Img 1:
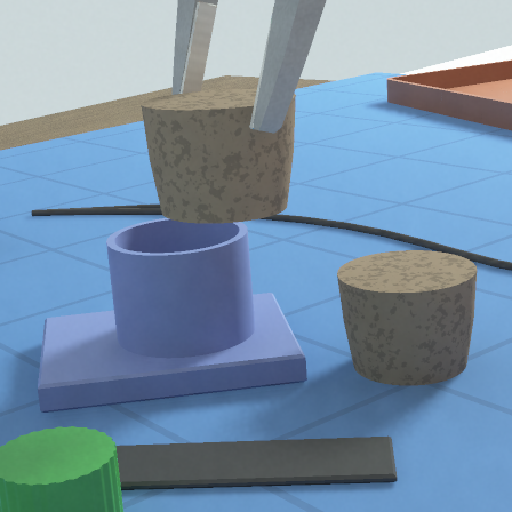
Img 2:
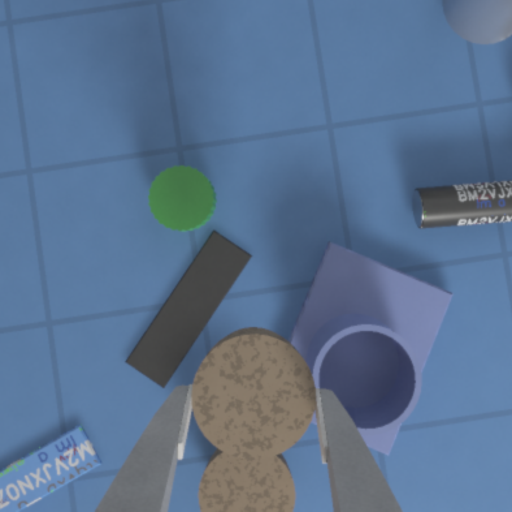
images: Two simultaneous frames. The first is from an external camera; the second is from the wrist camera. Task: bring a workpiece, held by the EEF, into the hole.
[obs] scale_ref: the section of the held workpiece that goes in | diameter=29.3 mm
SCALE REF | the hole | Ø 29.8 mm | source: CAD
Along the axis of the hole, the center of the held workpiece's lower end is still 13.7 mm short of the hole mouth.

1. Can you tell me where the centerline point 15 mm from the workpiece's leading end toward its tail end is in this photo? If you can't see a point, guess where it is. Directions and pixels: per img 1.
[220, 136]
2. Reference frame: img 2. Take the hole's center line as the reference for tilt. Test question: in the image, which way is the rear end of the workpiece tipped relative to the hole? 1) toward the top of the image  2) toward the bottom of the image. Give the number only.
2
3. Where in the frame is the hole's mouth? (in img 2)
[367, 379]
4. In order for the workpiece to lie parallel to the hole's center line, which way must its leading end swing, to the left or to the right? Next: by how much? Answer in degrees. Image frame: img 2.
0.9° right
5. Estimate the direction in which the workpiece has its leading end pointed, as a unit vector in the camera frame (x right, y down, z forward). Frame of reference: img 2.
[-0.01, 0.01, 1.00]
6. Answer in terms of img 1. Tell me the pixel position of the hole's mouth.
[176, 234]
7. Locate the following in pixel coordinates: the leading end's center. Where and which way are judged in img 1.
[224, 208]
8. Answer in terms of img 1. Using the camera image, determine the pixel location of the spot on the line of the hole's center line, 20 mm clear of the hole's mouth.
[169, 151]
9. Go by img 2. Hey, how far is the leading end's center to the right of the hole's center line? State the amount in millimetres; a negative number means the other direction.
-34.9
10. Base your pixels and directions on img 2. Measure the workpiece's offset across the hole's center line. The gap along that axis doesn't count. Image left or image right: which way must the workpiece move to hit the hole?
Image right
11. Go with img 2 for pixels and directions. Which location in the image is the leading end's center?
[253, 372]
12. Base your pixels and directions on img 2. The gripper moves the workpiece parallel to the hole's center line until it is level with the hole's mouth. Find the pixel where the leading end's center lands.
[253, 361]
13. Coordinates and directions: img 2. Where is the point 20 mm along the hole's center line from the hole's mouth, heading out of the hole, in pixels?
[380, 397]
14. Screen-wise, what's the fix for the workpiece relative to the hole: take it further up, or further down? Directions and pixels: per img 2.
Take it further down on the screen.
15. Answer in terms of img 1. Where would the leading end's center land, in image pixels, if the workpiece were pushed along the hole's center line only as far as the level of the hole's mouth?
[229, 272]
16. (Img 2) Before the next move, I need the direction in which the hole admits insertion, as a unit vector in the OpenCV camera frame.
[0.00, 0.05, 1.00]
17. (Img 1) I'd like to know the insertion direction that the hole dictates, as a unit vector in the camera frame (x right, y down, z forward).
[0.09, 0.96, 0.28]
